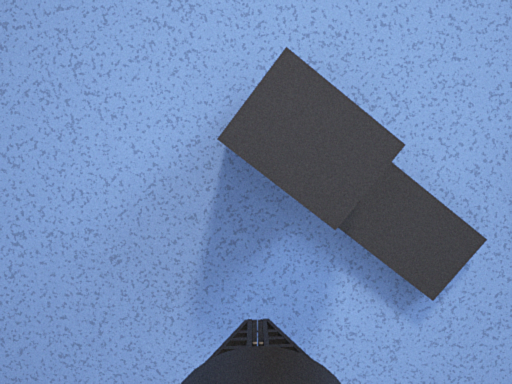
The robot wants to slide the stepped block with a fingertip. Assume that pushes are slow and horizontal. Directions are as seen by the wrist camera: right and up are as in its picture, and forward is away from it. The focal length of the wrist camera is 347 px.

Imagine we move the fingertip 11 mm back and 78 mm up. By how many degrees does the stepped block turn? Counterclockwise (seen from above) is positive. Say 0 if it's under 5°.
-14

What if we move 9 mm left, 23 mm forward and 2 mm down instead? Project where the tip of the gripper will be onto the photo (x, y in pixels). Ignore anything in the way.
(239, 311)
